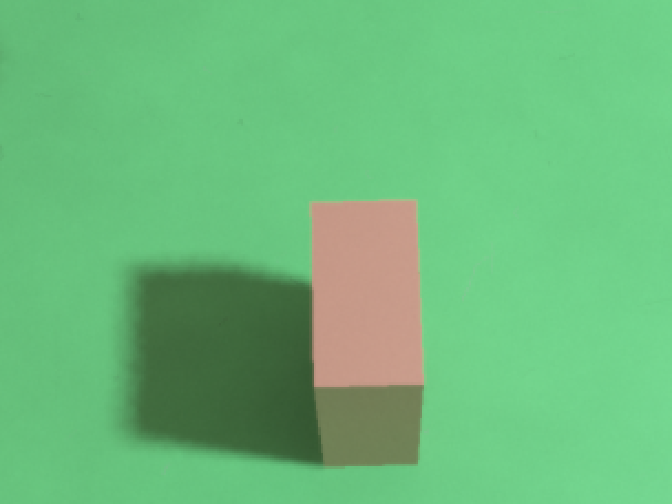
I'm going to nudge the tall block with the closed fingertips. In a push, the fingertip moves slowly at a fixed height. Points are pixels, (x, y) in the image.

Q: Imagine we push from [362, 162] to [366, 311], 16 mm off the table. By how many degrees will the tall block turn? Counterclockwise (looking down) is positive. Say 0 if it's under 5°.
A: 0
